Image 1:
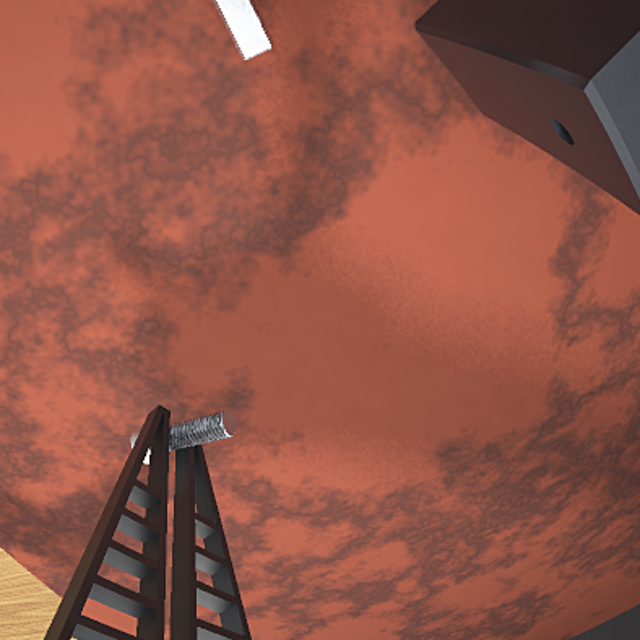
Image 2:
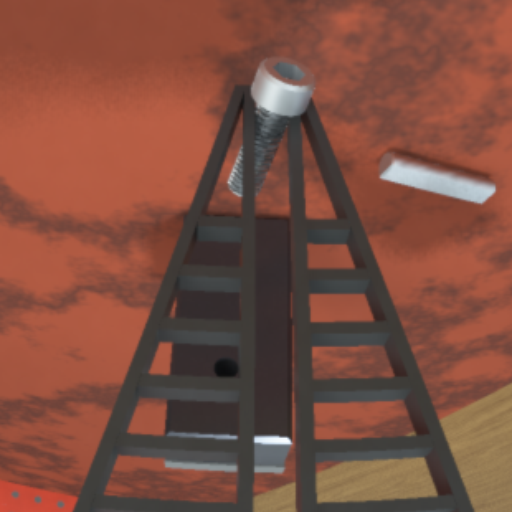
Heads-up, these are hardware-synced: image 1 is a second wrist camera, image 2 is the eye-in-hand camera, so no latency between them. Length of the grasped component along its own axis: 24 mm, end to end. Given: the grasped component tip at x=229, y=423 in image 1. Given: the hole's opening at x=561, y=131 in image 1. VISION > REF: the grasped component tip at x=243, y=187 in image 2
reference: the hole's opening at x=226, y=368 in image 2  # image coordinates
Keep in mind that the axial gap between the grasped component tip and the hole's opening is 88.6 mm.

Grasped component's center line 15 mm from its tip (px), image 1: x=173, y=437
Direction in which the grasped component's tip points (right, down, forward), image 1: [0.80, -0.32, -0.50]
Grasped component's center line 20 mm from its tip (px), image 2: x=280, y=93
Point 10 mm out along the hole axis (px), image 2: x=227, y=354
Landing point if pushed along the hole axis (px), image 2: x=226, y=370
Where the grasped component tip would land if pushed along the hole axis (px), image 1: x=563, y=132
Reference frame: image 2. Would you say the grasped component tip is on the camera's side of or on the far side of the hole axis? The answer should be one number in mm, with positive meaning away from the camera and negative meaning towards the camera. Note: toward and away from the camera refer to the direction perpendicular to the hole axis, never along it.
-0.7
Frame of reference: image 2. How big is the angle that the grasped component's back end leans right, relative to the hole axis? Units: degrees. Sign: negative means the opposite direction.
+13
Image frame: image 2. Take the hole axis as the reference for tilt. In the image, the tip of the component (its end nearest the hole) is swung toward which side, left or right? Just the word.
left
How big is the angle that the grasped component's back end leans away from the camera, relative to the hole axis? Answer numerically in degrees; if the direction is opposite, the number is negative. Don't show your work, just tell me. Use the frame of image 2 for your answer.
+17
